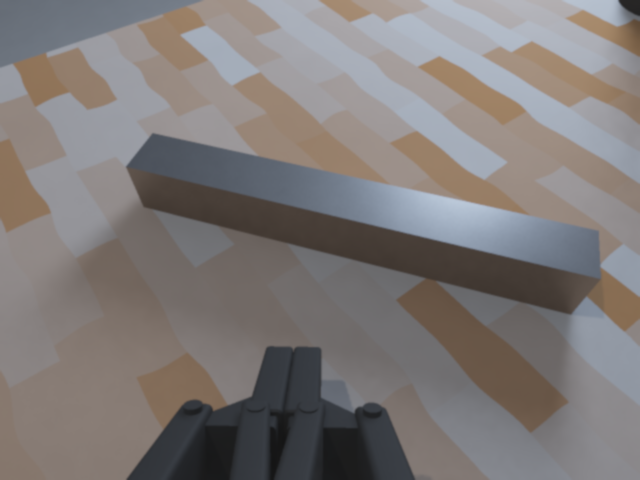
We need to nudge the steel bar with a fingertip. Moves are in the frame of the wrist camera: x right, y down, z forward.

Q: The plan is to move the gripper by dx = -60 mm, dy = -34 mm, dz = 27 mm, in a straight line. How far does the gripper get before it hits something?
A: All the way

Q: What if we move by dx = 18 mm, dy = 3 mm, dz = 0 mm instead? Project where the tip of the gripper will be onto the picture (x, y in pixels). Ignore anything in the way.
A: (349, 382)
